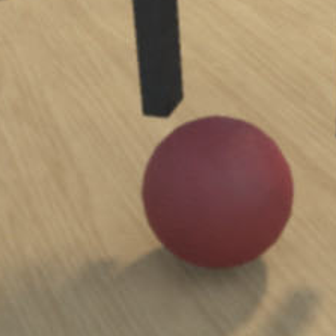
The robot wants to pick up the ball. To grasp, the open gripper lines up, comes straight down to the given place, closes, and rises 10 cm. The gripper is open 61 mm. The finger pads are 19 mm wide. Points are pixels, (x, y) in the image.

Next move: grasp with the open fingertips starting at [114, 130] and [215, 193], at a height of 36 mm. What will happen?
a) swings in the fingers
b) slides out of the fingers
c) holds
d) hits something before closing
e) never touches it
d
